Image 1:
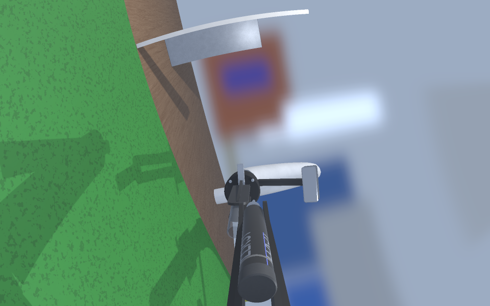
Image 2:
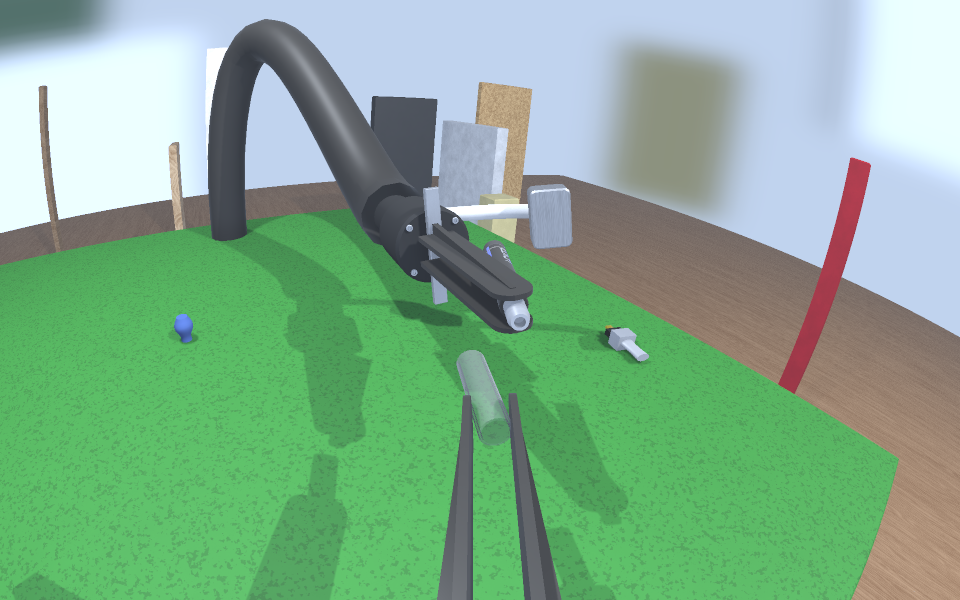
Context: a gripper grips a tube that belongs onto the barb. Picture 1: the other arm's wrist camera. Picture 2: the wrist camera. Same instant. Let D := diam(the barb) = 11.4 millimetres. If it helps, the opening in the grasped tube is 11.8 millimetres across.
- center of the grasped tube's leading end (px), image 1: (234, 232)
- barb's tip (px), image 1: (253, 206)
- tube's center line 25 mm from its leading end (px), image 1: (236, 219)
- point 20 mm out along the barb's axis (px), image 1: (252, 199)
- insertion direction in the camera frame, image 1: [-0.02, 0.08, -1.00]
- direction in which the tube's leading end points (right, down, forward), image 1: [-0.01, 0.20, -0.98]
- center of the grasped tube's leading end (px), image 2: (470, 362)
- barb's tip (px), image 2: (520, 322)
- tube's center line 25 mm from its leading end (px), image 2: (481, 391)
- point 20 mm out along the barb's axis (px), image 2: (527, 343)
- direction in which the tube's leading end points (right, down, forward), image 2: [-0.20, -0.39, 0.90]
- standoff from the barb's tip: 3.1 mm
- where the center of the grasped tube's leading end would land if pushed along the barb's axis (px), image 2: (470, 358)
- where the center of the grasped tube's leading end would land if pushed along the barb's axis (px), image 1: (234, 233)

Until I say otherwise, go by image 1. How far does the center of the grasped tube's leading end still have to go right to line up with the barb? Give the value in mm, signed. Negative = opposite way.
14.5

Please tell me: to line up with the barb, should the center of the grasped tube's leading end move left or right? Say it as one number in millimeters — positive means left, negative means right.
-14.5

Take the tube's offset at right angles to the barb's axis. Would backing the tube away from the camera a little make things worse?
Yes

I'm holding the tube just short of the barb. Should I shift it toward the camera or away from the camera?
I should shift it toward the camera.

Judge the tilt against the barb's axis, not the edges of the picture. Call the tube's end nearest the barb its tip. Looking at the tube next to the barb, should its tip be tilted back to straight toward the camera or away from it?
Its tip should be tilted back toward the camera.

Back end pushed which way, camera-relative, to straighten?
Away from the camera.
